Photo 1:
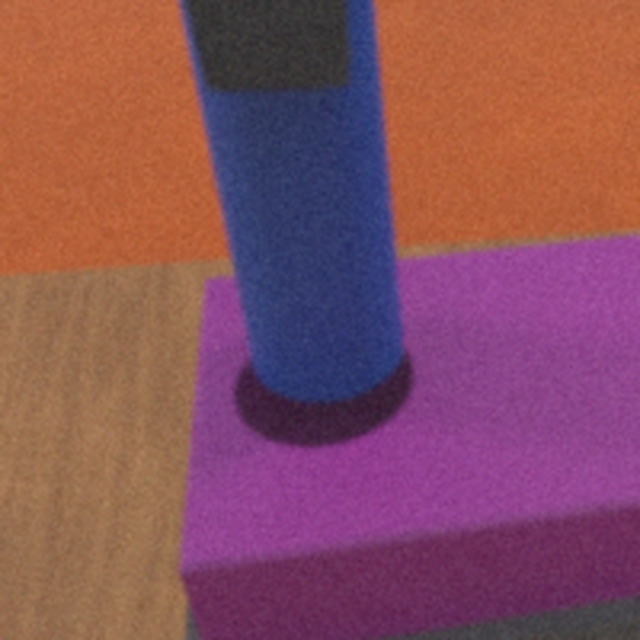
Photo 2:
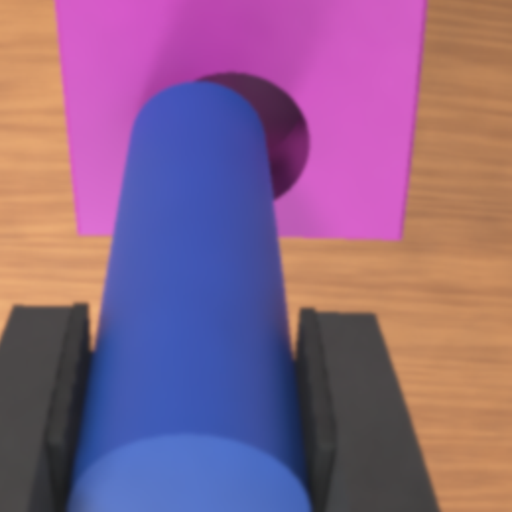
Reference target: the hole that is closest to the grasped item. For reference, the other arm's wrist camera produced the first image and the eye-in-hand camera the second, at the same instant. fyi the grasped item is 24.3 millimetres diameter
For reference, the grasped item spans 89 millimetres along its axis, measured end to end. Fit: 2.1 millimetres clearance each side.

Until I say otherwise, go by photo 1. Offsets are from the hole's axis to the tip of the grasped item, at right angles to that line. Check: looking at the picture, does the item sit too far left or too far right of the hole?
Too far right
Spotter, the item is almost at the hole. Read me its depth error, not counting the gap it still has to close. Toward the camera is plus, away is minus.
-6.1 mm
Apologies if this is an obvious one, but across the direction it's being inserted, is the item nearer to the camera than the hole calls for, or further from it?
further
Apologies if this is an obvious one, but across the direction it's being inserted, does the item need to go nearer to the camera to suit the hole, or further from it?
nearer
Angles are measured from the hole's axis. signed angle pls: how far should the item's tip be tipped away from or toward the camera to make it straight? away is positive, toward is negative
-2°
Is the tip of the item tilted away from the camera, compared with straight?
Yes
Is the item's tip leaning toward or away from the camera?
It's leaning away from the camera.
